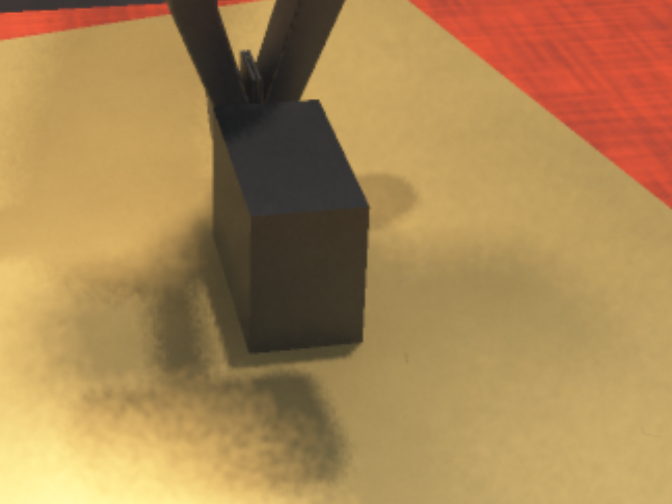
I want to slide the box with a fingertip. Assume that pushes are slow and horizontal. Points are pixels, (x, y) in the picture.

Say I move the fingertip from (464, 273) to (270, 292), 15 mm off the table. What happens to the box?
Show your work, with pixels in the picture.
In the picture, it goes mostly left.
The center of mass is at (285, 221). Projected to the push's height, it's at (284, 241).
The push's line passes below the center of mass.
Pushing left, below the center of mass, turns it clockwise.
Answer: It slides, and turns clockwise by about 55° (seen from above).
